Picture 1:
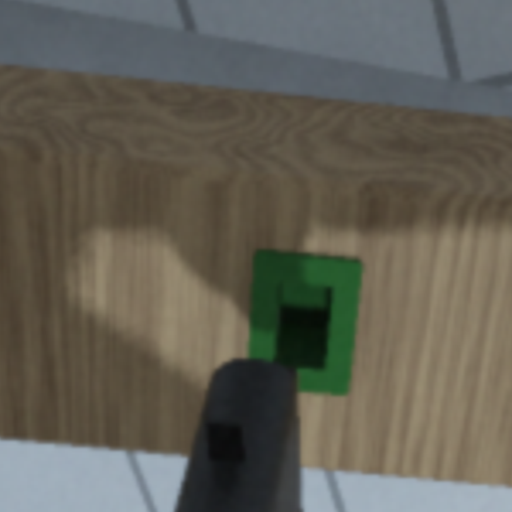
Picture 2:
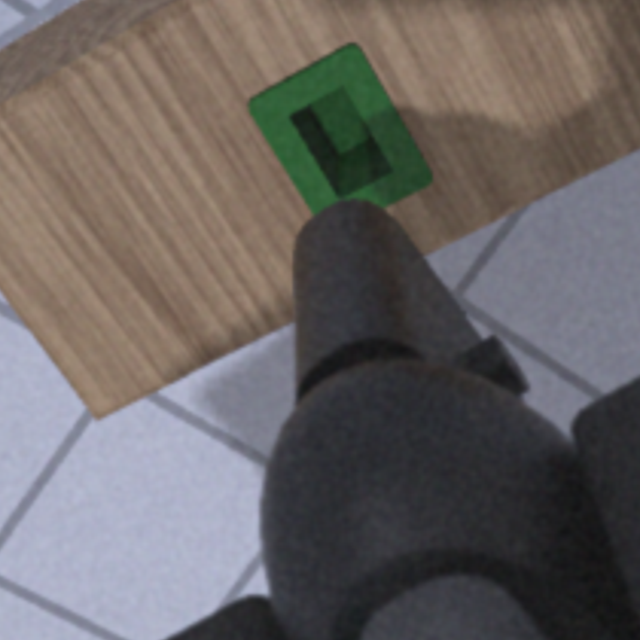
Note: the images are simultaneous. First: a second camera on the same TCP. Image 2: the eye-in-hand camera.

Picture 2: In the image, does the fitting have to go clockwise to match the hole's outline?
Yes.
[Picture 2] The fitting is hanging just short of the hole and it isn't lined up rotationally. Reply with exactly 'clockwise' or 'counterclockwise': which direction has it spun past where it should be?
counterclockwise
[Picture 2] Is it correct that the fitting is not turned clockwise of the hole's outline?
Yes
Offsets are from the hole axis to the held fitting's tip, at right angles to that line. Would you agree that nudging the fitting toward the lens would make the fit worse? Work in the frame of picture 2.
No
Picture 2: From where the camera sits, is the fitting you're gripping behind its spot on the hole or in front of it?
Behind
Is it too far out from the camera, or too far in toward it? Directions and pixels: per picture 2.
Too far out from the camera, 2 mm.
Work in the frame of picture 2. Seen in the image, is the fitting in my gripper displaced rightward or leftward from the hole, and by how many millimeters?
Rightward, 3 mm
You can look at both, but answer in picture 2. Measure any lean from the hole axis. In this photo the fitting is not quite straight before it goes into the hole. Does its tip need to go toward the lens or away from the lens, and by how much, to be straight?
Toward the lens, 6°
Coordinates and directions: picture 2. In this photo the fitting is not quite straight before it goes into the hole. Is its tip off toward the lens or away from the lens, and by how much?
Away from the lens, 6°
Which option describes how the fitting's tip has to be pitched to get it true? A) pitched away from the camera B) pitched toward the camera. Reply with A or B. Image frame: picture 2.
B
